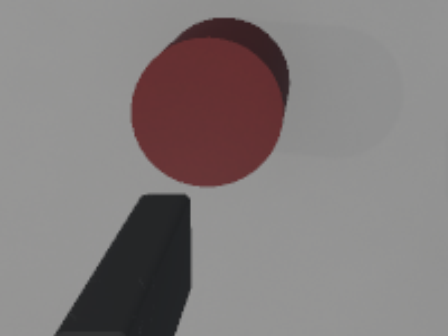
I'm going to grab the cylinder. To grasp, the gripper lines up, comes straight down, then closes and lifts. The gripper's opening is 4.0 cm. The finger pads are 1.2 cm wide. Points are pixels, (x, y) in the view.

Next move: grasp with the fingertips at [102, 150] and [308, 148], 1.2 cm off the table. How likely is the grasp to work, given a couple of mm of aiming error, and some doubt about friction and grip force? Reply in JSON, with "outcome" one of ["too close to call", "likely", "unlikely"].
{"outcome": "too close to call"}
